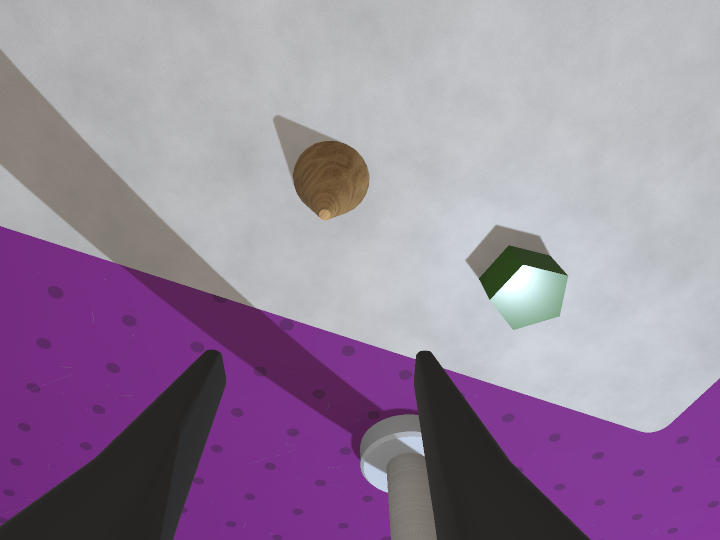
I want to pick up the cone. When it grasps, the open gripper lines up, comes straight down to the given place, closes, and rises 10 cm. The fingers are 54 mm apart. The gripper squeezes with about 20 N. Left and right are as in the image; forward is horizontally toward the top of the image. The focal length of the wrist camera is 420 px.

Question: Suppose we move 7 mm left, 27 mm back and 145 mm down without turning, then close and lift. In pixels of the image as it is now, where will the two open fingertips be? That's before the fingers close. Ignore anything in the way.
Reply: (285, 239) and (372, 239)

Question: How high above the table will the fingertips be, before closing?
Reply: 38 mm

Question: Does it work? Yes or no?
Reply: No
